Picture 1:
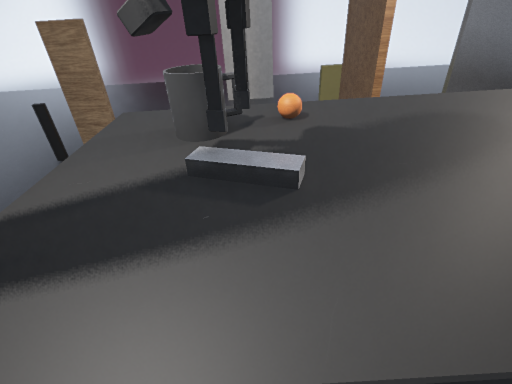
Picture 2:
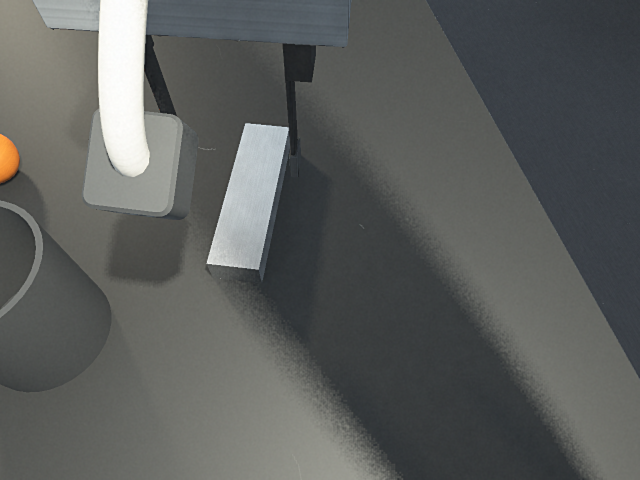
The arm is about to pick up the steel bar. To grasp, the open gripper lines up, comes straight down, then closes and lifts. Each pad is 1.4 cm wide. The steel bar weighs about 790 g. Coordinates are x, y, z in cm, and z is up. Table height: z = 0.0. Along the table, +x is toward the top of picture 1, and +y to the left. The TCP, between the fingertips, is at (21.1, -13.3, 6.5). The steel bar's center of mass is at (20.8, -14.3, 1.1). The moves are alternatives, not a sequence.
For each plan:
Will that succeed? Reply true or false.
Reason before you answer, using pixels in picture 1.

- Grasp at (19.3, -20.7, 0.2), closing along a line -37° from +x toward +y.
Open fingertips: (287, 191) and (318, 164)
Their height above the table: 0.2 cm
Way in: clear.
The fingers overlap it by 2.0 cm from their tips.
They meet a corner or a slope.
That's too steep for friction to hold.
Answer: false

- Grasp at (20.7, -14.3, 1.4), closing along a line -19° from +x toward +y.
Open fingertips: (232, 178) and (254, 151)
Their height above the table: 1.4 cm
Way in: clear.
The fingers overlap it by 0.8 cm from their tips.
Width at the pads: 3.5 cm
Once gripped, the pads press on it head-on.
Weight: about 790 g
Center of mass: (244, 166), 0.1 cm horizontally from the middle of where it's gripped
The pads can hold that.
Answer: true

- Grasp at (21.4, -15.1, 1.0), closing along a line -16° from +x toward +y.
Open fingertips: (242, 178) and (260, 151)
Their height above the table: 1.0 cm
Way in: clear.
The fingers overlap it by 1.2 cm from their tips.
Width at the pads: 3.5 cm
Once gripped, the pads press on it head-on.
Weight: about 790 g
Center of mass: (244, 166), 0.6 cm horizontally from the middle of where it's gripped
The pads can hold that.
Answer: true

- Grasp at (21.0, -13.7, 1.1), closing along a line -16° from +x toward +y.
Open fingertips: (229, 180) and (248, 153)
Their height above the table: 1.1 cm
Way in: clear.
The fingers overlap it by 1.1 cm from their tips.
Width at the pads: 3.6 cm
Once gripped, the pads press on it head-on.
Weight: about 790 g
Center of mass: (244, 166), 0.6 cm horizontally from the middle of where it's gripped
The pads can hold that.
Answer: true

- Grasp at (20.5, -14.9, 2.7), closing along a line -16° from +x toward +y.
Open fingertips: (239, 168) and (258, 142)
Their height above the table: 2.7 cm
Way in: clear.
Between the pads: nothing. They close 0.4 cm short of it.
Answer: false

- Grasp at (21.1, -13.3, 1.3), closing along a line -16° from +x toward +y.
Open fingertips: (225, 178) and (245, 151)
Their height above the table: 1.3 cm
Way in: clear.
The fingers overlap it by 0.9 cm from their tips.
Width at the pads: 3.5 cm
Once gripped, the pads press on it head-on.
Weight: about 790 g
Center of mass: (244, 166), 1.0 cm horizontally from the middle of where it's gripped
The pads can hold that.
Answer: true

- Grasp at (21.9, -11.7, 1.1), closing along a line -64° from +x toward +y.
Open fingertips: (193, 169) and (249, 155)
Their height above the table: 1.1 cm
Way in: a finger hits the steel bar at (189, 158).
Answer: false
